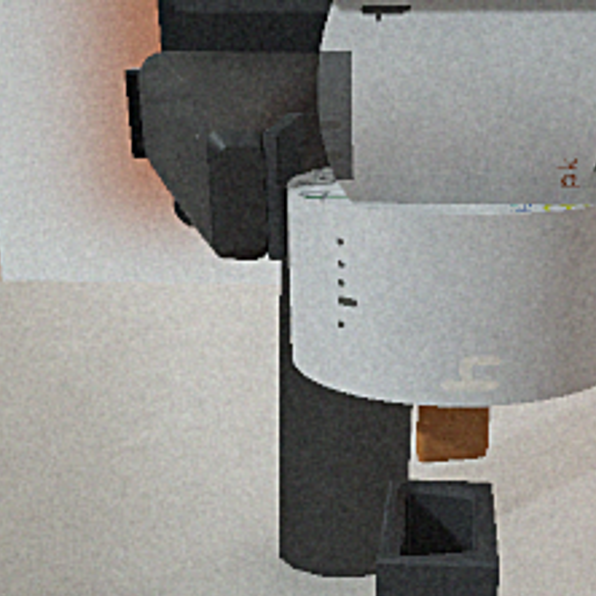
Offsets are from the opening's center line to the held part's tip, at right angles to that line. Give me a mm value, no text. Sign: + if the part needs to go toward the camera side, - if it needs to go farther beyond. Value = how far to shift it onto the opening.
5
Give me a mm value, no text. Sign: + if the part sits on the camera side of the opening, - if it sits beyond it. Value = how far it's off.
-5
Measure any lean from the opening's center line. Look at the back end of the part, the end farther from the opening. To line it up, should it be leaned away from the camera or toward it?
Away
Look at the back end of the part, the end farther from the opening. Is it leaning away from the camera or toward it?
Toward it
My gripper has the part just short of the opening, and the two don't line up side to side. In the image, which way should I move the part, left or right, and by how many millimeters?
Left, 1 mm
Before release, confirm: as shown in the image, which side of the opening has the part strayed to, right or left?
Right
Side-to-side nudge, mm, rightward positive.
-1 mm
